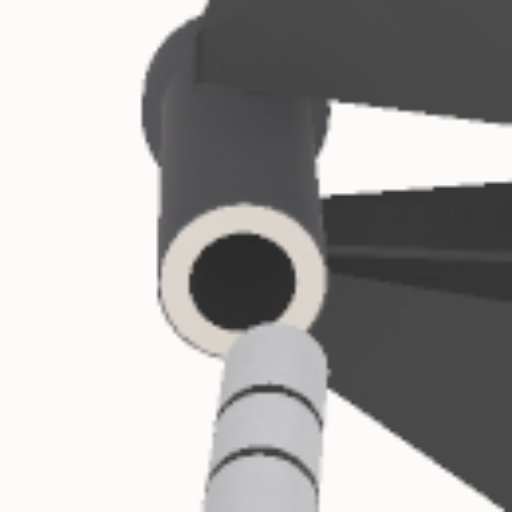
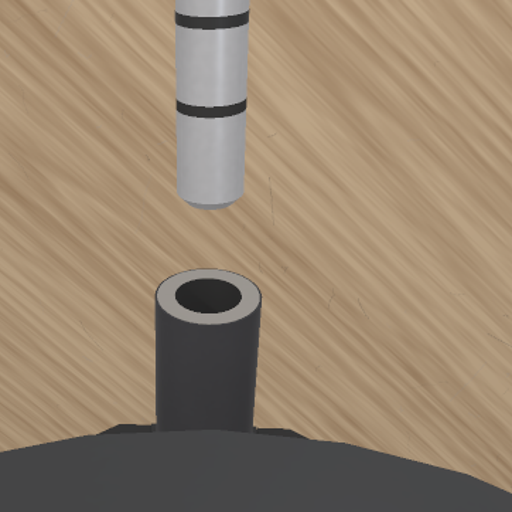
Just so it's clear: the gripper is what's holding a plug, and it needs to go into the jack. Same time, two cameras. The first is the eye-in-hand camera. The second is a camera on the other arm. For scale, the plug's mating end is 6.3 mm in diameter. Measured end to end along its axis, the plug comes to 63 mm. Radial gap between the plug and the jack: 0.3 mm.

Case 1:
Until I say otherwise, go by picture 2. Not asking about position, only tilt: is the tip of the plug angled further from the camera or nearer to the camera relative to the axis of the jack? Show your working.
If it were straight, the plug would be seen about 64° from end-on
It's seen about 68° from end-on
Its back end leans 68 - 64 = 4° further from the camera, so its tip points nearer to the camera
So: nearer
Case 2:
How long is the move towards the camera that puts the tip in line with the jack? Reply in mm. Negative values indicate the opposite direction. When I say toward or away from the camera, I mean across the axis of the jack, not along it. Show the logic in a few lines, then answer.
Picture 2: tip at (210,200), jack at (208,295)
Picture 1: tip at (276,363), jack at (242,282)
Let g be the gap along the axis, d the offset away from picture 2's camera, and s the offset to the right in picture 2
s ≈ -0.1 mm
In picture 2 it looks 9.0 mm out along the axis: 0.85 g + 0.53 d = 9.0
In picture 1 it looks 1.9 mm across the axis (right is positive): -1.0 d + 0.06 s = 1.9
Solving: g = 11.8 mm, d = -1.9 mm
So: -1.9
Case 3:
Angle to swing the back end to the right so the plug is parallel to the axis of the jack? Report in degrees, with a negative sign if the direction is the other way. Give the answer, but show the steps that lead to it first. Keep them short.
Tip at (210,200)
10 mm back along its center line: (211,96)
If it were straight, that would be at (213,99)
The difference has a component of 2.2 px to the left
At about 11.16 px/mm, that's 2.2 / 11.16 = 0.2 mm
Its back end leans asin(0.2 / 10) = 1° that way, so its tip points to the right
So: 1
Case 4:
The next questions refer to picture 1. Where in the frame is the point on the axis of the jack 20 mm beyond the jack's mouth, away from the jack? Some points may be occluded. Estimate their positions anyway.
(248,422)
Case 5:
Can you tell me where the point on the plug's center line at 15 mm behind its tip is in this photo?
(263,483)
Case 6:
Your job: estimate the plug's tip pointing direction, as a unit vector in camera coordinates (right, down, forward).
[0.12, -0.53, 0.84]
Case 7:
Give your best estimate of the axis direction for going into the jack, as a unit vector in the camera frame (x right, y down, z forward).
[0.04, -0.52, 0.85]
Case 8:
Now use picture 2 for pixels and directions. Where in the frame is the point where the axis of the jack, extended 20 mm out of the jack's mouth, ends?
(214,111)
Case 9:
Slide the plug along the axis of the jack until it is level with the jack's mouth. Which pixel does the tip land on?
(207,305)
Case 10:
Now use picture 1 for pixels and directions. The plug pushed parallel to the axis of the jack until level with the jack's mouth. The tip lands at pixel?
(271,284)
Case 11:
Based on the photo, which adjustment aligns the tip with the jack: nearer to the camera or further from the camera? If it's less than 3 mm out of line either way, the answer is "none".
none
